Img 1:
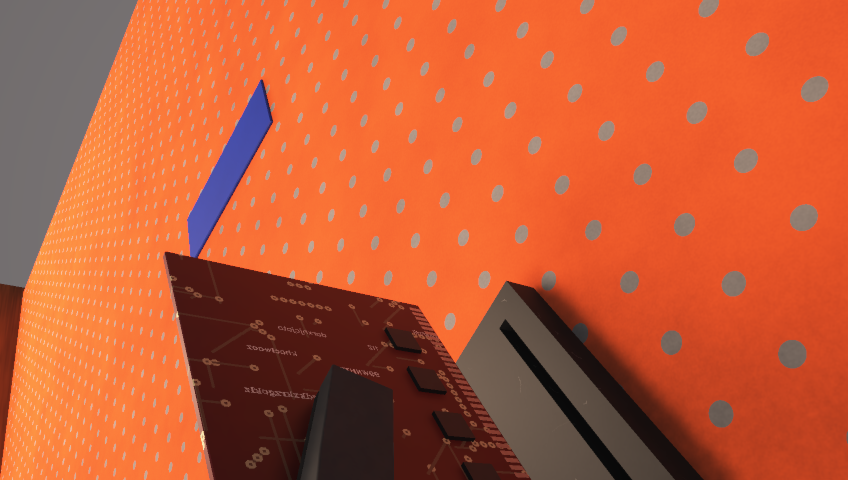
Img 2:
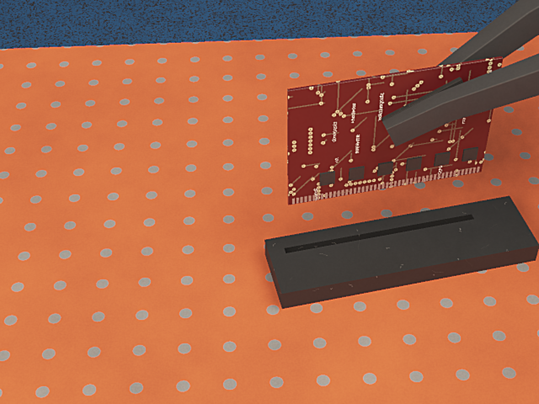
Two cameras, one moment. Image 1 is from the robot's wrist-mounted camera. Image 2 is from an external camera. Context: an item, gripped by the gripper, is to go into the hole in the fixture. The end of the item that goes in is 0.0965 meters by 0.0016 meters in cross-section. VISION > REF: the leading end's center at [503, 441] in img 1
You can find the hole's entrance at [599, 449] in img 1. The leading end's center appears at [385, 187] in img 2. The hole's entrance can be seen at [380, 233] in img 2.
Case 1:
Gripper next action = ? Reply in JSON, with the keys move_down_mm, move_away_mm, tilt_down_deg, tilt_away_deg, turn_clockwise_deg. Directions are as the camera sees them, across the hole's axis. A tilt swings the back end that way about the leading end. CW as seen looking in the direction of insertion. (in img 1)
{"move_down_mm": -0.4, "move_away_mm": 0.5, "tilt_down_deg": 0, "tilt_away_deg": 0, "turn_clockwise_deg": 0}
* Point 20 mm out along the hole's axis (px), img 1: [539, 443]
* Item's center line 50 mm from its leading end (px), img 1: [292, 422]
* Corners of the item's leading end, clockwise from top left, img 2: [292, 202], [475, 170], [476, 173], [293, 204]
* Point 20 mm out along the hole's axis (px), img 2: [383, 204]
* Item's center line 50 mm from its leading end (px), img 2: [394, 104]
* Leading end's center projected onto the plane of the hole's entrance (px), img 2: [381, 233]
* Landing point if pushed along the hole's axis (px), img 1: [601, 450]
